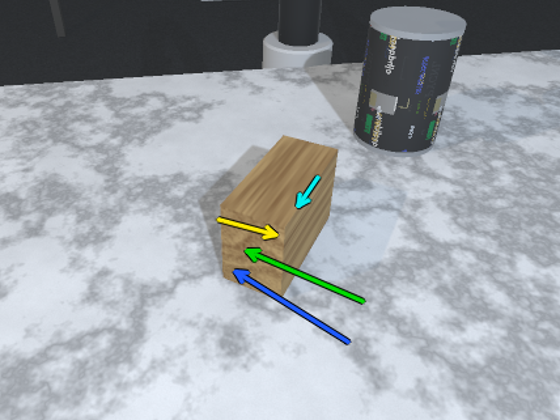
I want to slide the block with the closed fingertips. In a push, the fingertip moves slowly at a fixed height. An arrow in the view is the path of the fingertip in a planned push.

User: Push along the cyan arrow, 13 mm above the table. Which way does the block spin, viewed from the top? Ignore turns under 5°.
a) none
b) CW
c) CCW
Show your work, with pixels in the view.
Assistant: The push goes from (317, 177) to (298, 205).
In the view, it goes mostly down.
The center of mass is at (281, 211). Projected to the push's height, it's at (280, 231).
The push's line passes through the center of mass.
Pushing down, through the center of mass, slides it with almost no turn.
Answer: a
